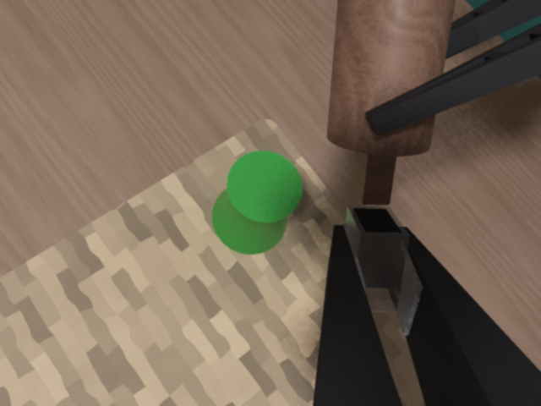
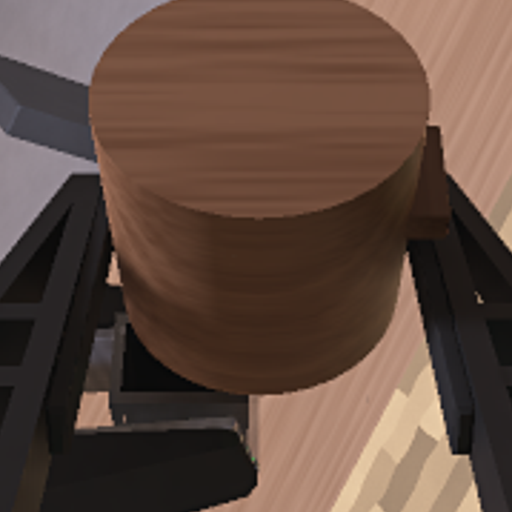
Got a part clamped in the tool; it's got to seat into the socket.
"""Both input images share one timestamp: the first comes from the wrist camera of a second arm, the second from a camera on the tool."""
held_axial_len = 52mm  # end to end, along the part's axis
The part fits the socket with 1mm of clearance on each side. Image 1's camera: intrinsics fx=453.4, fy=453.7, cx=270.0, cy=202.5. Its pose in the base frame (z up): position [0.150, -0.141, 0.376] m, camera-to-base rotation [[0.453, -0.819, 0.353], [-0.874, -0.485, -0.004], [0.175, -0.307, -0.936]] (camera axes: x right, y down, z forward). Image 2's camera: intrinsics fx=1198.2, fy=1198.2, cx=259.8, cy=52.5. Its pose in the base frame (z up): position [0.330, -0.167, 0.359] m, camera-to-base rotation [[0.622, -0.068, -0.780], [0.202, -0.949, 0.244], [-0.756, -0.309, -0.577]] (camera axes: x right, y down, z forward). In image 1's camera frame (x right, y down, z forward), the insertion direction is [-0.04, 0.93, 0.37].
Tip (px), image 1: (370, 196)
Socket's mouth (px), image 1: (376, 219)
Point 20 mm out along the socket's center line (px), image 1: (386, 147)
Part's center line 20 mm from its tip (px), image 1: (378, 127)
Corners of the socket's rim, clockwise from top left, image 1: (353, 207), (386, 208), (402, 232), (365, 232)
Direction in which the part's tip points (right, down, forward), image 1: [-0.03, 0.92, 0.38]
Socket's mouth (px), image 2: (185, 356)
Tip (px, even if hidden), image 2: (261, 347)
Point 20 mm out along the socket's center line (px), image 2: (176, 279)
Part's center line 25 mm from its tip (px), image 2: (260, 243)
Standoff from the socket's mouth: 0.0031 m
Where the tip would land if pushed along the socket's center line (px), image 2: (261, 358)
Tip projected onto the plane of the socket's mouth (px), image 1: (368, 205)

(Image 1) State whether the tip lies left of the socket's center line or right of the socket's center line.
Left

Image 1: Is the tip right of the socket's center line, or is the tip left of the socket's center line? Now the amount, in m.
0.0025 m left

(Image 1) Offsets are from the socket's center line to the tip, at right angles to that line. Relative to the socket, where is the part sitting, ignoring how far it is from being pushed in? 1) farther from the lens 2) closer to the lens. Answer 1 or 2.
1

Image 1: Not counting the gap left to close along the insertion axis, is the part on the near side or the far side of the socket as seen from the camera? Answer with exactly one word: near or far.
far

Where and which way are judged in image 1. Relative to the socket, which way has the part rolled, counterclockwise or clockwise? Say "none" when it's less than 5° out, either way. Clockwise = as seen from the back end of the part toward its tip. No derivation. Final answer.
none

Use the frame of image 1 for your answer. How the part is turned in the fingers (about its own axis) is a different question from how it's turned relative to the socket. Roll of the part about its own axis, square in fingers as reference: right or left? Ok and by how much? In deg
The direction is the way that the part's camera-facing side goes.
0°
